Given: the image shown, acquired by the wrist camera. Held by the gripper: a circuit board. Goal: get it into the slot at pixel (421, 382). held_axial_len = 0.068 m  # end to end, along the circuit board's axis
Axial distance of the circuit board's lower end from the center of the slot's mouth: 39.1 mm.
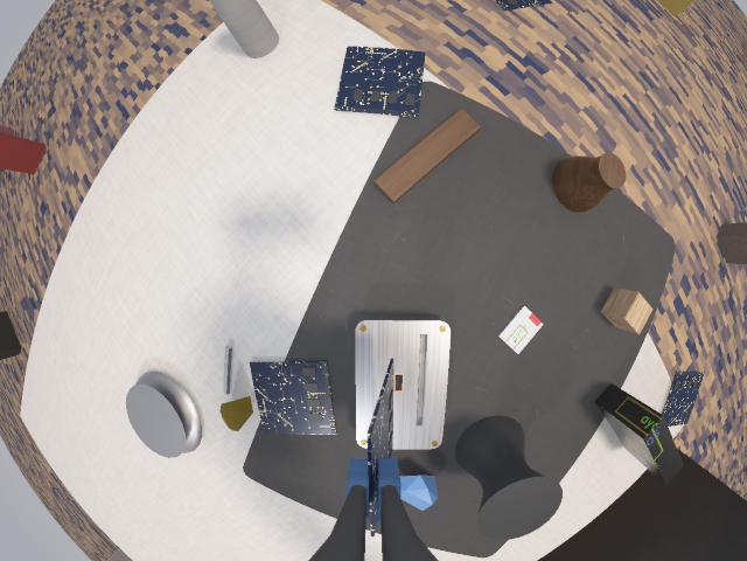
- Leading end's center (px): [392, 409]
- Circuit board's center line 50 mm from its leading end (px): [378, 466]
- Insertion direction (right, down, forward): [0.07, -0.07, 1.00]
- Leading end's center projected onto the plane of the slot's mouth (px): [392, 384]
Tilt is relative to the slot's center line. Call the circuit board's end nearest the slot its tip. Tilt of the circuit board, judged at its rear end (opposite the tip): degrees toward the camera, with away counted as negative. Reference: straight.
-6°
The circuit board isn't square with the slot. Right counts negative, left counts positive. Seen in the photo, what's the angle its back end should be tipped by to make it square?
-7°
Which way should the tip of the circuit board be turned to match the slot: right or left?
Left
